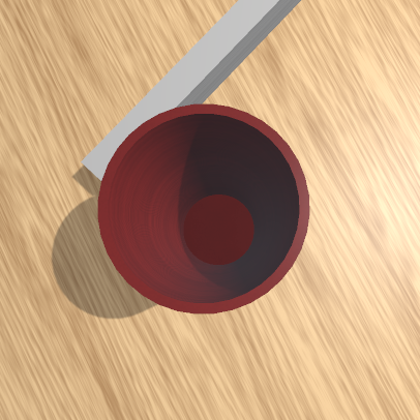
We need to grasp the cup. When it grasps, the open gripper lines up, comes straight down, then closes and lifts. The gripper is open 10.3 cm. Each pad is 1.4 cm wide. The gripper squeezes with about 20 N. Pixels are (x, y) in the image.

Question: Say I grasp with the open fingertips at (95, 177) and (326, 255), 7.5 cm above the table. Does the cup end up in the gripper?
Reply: Yes.
